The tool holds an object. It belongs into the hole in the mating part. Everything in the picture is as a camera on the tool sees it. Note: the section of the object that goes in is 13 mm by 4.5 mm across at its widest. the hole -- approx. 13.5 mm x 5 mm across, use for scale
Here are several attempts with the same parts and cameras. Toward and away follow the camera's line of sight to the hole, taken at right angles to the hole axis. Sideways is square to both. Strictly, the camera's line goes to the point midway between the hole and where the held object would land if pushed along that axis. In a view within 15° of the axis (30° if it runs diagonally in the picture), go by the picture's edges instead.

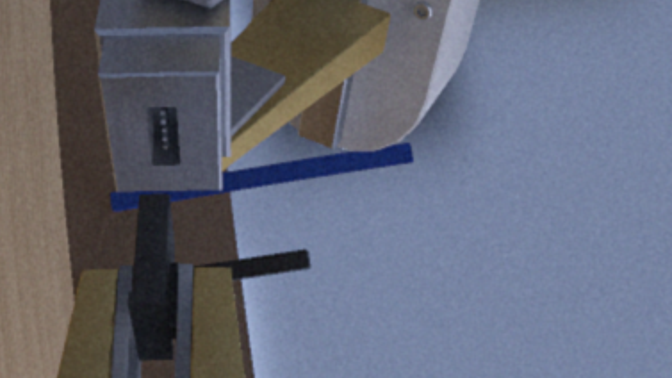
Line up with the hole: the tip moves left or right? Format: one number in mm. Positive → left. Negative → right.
0
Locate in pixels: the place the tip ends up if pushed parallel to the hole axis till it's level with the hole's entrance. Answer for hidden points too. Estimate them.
(163, 137)

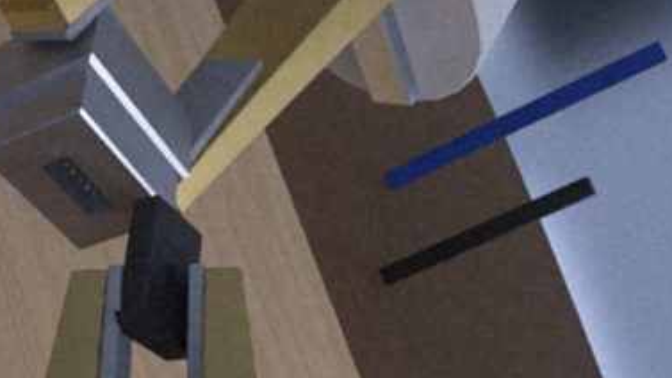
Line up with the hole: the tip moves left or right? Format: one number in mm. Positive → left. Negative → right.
14
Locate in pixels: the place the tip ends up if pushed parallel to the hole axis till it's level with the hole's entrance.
(170, 189)

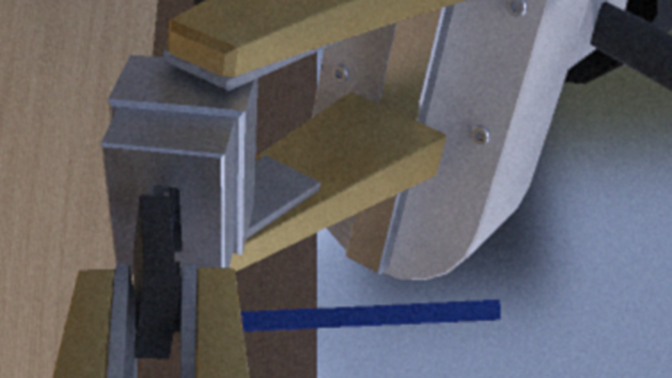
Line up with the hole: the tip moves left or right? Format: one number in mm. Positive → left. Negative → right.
-2
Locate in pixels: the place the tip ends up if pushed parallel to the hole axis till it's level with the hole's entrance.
(155, 211)

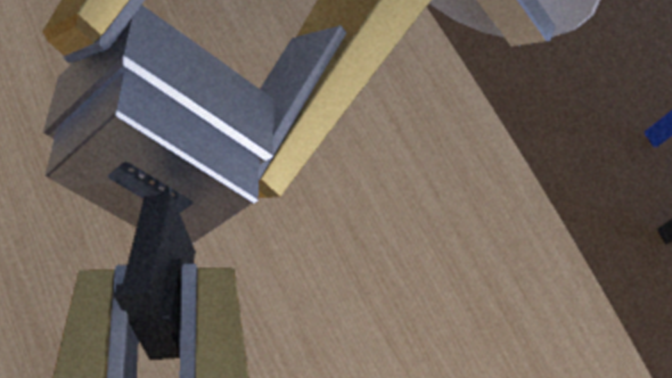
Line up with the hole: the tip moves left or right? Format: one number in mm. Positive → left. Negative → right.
4
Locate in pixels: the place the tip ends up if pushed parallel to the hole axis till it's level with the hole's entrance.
(173, 202)

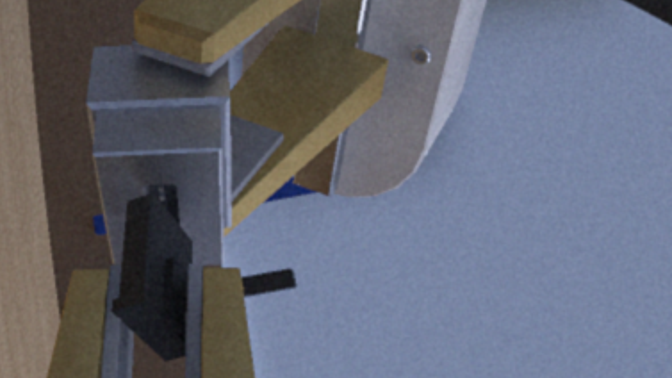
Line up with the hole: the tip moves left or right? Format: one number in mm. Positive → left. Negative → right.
0
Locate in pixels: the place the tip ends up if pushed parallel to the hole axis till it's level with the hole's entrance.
(161, 204)
